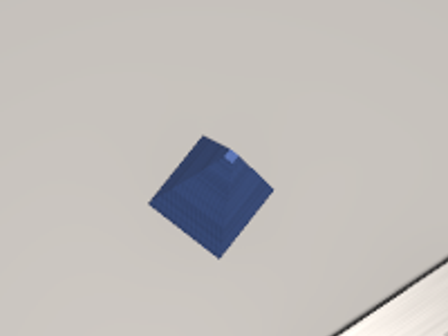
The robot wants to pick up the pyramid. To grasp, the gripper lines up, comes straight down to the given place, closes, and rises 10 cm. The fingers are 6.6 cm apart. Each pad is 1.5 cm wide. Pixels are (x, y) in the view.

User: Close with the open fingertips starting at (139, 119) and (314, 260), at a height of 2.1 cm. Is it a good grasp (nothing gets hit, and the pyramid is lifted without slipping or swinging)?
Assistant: Yes
